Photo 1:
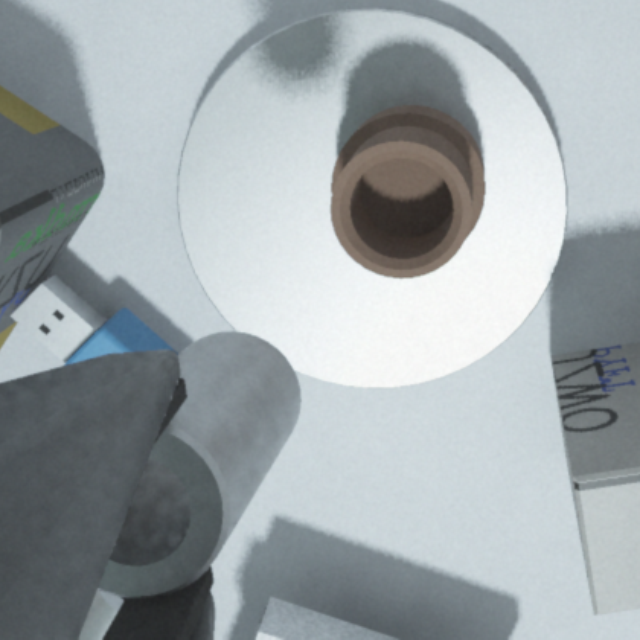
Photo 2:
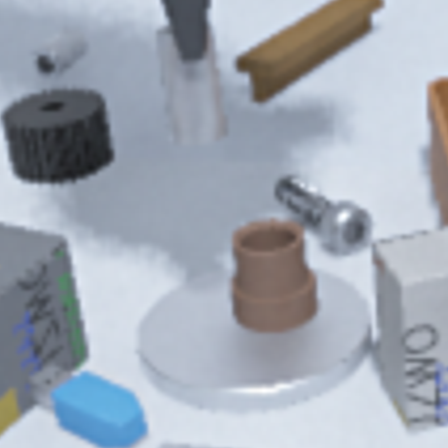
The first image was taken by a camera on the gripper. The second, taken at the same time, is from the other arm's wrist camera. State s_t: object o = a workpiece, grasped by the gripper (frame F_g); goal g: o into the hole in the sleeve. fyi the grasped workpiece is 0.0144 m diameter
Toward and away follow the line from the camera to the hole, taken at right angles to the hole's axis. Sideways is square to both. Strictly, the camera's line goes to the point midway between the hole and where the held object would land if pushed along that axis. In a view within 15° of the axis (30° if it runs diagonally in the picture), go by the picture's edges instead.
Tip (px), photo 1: (232, 398)
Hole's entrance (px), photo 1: (401, 211)
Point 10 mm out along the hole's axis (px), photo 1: (394, 230)
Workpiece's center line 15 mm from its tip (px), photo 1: (186, 451)
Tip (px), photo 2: (198, 136)
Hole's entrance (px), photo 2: (268, 236)
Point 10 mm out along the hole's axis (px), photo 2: (264, 202)
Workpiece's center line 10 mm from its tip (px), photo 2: (193, 97)
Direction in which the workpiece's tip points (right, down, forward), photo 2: [0.11, 0.93, 0.35]
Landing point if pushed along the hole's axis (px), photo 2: (215, 263)
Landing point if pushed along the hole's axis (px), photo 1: (298, 287)

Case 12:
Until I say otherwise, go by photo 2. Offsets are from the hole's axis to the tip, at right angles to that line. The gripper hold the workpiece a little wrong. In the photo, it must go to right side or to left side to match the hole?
Right side

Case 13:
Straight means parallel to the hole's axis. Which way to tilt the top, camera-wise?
Toward the camera.

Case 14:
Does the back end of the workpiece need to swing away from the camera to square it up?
No

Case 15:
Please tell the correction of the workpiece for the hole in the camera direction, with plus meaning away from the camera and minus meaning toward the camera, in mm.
+11.4 mm

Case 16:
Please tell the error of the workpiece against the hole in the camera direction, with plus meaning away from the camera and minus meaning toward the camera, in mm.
-11.4 mm

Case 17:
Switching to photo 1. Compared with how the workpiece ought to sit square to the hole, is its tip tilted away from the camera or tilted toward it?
Away from the camera

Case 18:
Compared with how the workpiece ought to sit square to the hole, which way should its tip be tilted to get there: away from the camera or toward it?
Toward it
